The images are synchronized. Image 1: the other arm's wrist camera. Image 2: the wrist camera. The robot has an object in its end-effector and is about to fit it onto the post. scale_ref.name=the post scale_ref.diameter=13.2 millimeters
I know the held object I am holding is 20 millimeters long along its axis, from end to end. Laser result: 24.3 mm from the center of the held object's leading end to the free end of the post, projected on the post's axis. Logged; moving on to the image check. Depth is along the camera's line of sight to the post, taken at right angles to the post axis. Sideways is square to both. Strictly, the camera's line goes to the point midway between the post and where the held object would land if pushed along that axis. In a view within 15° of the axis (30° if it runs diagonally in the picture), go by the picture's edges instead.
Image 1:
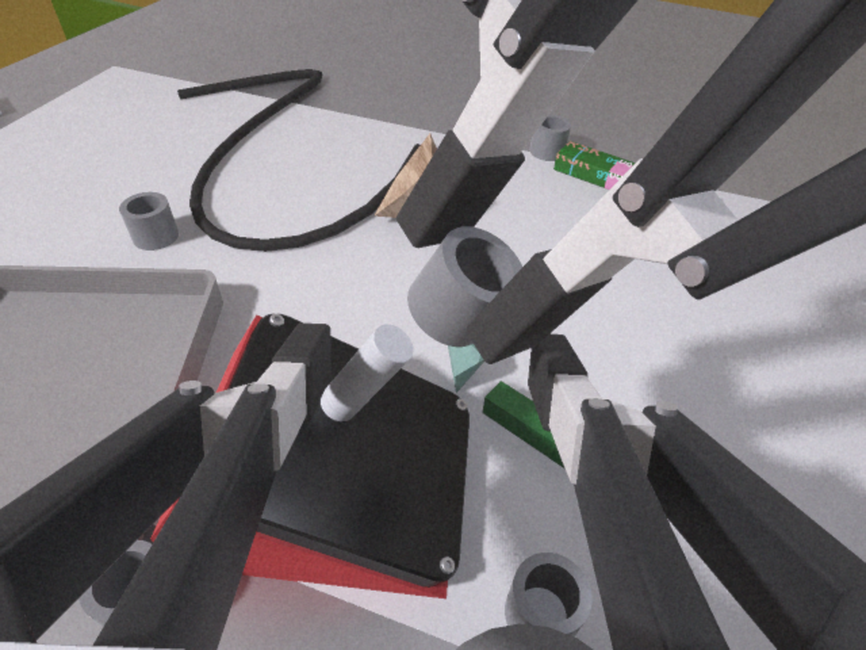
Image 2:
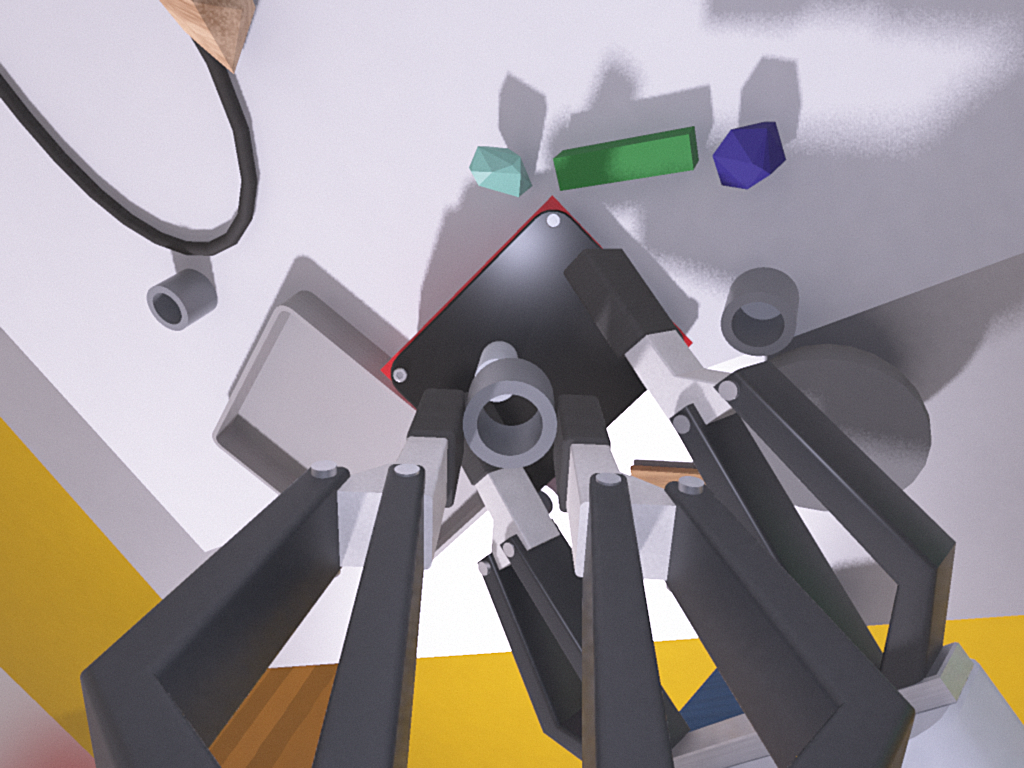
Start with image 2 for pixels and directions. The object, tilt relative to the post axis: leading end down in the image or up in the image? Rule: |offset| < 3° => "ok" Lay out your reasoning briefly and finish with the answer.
Leading end at [511, 398]
20 mm back along its center line: [509, 425]
If it were straight, that would be at [510, 416]
The difference has a component of 9.1 px down in the image
At about 3.95 px/mm, that's 9.1 / 3.95 = 2.3 mm
Its back end leans asin(2.3 / 20) = 7° that way, so its leading end points up in the image
Final answer: up

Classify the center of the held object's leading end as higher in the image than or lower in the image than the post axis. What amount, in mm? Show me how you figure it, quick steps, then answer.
Leading end at [511, 398], post at [496, 380]
Gap along the axis ≈ 24.3 mm
Pushed straight on, it lands at [511, 380]
Its miss has a component of 0.5 px down in the image
Scale that way ≈ 3.21 px/mm
Offset = 0.5 / 3.21 = 0.2 mm
Final answer: lower, 0.2 mm

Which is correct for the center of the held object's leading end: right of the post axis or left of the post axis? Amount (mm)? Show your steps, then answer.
Leading end at [511, 398], post at [496, 380]
Gap along the axis ≈ 24.3 mm
Pushed straight on, it lands at [511, 380]
Its miss has a component of 15.6 px right
Scale that way ≈ 3.27 px/mm
Offset = 15.6 / 3.27 = 4.8 mm
Final answer: right, 4.8 mm

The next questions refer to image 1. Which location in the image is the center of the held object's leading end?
[446, 309]

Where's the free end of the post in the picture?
[394, 343]

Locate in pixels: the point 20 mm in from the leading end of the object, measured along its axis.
[484, 264]

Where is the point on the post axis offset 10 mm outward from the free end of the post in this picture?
[410, 324]

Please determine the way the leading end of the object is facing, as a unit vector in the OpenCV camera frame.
[-0.44, 0.53, 0.73]

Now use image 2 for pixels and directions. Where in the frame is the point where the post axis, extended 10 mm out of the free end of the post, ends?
[495, 387]

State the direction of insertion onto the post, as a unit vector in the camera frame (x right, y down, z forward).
[0.01, -0.20, 0.98]

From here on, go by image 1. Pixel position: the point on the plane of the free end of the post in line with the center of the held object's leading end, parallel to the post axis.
[401, 356]
